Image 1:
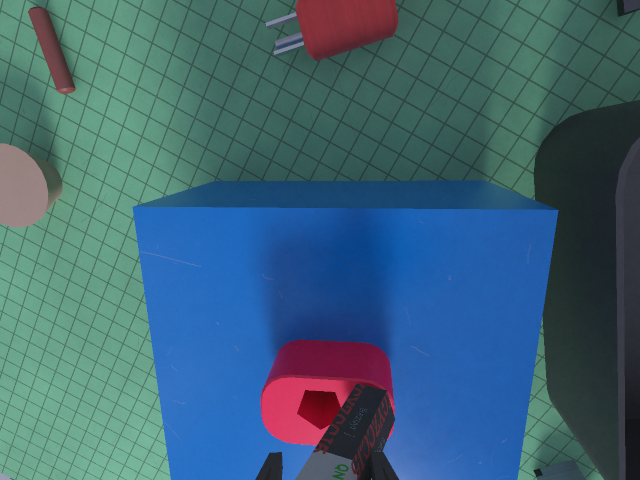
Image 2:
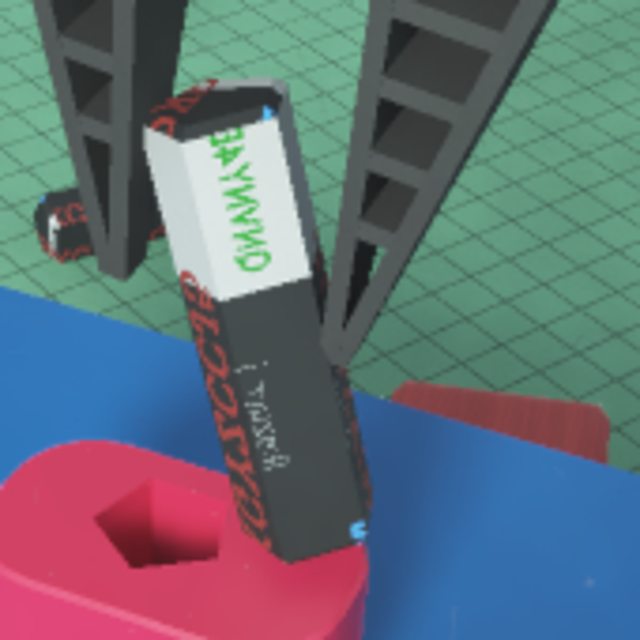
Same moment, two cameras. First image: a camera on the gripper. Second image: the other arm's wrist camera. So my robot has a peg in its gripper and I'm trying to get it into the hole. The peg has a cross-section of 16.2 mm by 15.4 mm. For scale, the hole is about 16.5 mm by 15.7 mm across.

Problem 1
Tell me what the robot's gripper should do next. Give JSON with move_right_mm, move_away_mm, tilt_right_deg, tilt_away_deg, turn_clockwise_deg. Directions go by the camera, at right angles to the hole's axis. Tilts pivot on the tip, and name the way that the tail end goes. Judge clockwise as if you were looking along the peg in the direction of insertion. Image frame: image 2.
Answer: {"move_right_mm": -17.8, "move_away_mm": 2.4, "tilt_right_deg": 14, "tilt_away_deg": -10, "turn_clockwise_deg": 0}
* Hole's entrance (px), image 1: (320, 408)
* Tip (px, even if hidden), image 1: (372, 403)
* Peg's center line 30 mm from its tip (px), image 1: (339, 465)
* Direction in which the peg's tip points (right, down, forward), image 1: [0.41, -0.19, 0.89]
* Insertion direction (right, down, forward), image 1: [0.12, -0.27, 0.95]
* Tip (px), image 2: (314, 530)
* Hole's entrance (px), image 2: (164, 524)
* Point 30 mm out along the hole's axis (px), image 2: (164, 318)
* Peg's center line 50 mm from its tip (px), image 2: (222, 131)
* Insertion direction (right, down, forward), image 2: [-0.05, 0.73, 0.68]
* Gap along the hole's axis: 2.0 mm
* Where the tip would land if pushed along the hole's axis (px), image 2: (313, 543)
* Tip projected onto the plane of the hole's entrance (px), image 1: (371, 400)
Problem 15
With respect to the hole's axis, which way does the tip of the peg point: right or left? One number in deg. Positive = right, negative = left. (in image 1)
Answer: 17
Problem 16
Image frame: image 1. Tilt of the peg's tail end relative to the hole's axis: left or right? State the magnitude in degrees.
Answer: Left, 17 deg
